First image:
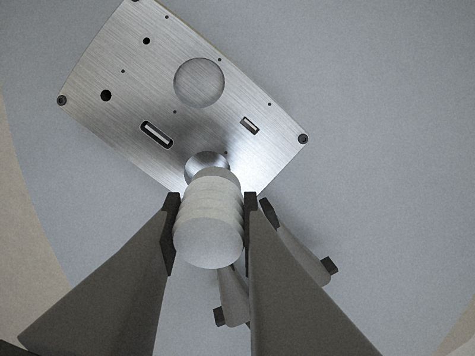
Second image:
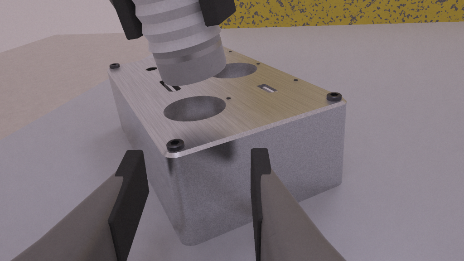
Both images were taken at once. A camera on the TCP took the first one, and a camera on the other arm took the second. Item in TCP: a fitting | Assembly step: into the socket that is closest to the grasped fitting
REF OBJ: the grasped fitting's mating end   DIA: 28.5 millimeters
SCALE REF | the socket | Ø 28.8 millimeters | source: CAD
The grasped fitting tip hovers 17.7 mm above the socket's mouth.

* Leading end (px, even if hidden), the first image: [215, 188]
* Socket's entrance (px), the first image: [207, 173]
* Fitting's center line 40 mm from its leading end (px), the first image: [209, 235]
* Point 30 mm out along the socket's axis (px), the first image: [208, 195]
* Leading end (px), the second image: [194, 72]
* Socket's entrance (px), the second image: [194, 107]
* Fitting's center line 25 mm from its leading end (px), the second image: [176, 13]
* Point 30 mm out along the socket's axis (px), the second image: [184, 42]
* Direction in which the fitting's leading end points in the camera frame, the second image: [0.24, 0.85, 0.47]
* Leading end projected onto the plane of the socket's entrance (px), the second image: [200, 110]
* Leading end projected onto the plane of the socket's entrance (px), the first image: [213, 176]

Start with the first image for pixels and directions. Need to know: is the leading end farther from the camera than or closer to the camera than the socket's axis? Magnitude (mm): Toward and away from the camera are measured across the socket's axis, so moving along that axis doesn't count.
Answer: Farther, 2.3 mm

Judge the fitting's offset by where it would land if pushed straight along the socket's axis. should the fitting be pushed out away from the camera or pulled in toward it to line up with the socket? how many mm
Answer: pulled in toward the camera, 2.3 mm

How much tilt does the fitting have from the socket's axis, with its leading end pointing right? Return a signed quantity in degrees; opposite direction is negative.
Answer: 8

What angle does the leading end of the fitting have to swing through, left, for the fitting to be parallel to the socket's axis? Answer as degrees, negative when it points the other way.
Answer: 8

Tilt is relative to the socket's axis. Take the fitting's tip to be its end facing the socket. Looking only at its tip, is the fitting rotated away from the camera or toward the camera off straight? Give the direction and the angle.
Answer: Toward the camera, 4°

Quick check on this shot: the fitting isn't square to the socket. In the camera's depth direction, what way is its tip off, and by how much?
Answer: Toward the camera, 4°

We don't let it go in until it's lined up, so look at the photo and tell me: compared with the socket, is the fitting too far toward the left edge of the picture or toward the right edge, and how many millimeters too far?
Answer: Toward the right edge, 3.8 mm

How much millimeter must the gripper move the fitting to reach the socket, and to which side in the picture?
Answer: 3.8 mm to the left

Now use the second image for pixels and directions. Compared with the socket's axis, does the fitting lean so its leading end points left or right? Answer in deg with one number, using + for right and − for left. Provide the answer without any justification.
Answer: 9

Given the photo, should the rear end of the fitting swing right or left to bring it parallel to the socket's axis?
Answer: Right
